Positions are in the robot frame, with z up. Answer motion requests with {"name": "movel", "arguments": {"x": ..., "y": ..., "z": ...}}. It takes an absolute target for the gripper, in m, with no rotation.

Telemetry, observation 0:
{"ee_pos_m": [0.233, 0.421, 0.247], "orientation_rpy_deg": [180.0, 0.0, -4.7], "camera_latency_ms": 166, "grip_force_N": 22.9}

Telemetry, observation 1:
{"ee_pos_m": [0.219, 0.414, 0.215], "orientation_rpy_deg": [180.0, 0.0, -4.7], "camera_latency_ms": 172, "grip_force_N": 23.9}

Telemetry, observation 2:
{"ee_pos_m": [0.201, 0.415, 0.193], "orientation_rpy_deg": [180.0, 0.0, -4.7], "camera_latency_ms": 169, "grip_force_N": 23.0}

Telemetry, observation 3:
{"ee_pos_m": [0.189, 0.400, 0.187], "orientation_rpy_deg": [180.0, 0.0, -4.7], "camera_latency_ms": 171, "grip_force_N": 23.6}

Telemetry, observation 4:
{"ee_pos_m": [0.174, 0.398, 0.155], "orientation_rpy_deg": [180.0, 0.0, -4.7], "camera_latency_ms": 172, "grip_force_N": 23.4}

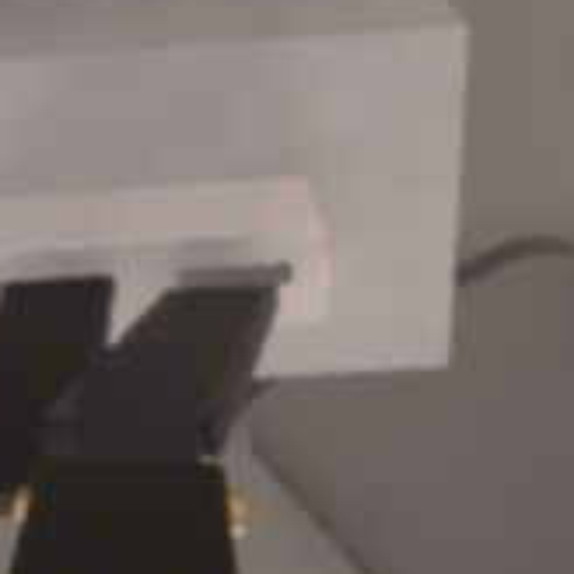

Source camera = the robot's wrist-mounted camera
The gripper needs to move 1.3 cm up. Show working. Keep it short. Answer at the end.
Now at [0.174, 0.398, 0.155]
Move by [0.000, 0.000, 0.013]
x: 0.174 + 0.000 = 0.174
y: 0.398 + 0.000 = 0.398
z: 0.155 + 0.013 = 0.168
=> {"name": "movel", "arguments": {"x": 0.174, "y": 0.398, "z": 0.168}}
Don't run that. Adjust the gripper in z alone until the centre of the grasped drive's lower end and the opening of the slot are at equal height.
{"name": "movel", "arguments": {"x": 0.174, "y": 0.398, "z": 0.149}}
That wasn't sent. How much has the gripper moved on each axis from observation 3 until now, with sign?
[-0.015, -0.002, -0.032]
